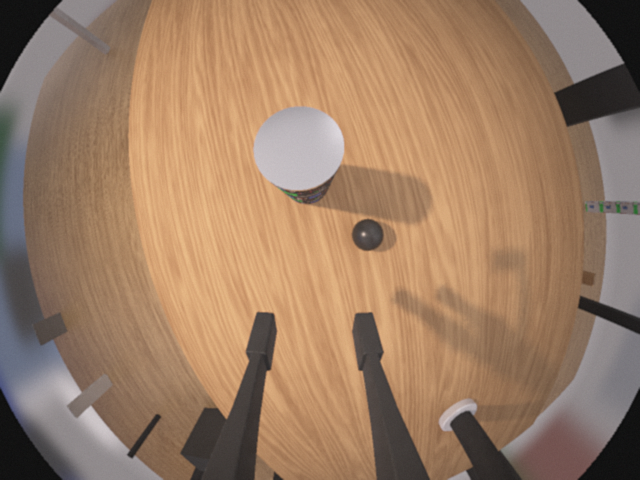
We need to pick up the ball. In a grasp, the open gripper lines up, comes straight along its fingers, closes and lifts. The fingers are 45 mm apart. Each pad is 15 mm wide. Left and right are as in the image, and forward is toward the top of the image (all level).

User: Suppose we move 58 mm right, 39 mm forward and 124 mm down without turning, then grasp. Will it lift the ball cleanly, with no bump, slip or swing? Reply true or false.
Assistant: true

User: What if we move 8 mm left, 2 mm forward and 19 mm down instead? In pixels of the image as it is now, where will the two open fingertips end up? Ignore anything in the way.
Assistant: (269, 306) and (337, 307)

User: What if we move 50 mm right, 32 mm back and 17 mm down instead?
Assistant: (353, 349) and (411, 343)

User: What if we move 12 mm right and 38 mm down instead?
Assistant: (300, 299) and (360, 298)

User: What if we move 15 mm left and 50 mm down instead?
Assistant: (268, 293) and (324, 294)
